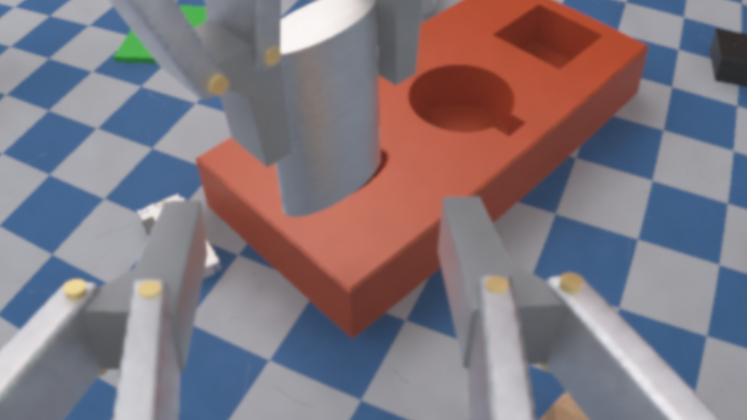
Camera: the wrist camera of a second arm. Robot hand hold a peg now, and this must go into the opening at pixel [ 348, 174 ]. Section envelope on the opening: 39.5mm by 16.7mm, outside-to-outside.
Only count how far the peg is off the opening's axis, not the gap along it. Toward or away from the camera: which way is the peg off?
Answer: Toward the camera
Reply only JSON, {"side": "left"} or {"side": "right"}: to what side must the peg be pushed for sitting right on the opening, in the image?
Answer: {"side": "right"}
